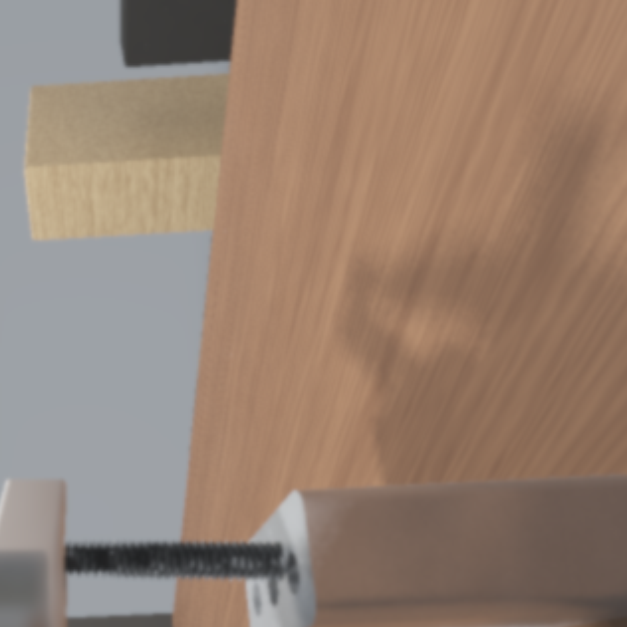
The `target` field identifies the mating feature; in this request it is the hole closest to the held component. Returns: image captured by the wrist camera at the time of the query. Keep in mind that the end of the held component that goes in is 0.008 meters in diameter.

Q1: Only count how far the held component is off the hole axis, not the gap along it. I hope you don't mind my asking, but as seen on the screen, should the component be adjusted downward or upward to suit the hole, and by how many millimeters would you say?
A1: Downward, 2.4 mm
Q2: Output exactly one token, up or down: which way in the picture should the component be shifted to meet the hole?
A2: down
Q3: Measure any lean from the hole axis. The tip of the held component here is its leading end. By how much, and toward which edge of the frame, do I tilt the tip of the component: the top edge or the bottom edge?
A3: 3.2° toward the top edge
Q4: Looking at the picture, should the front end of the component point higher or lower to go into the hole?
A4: higher
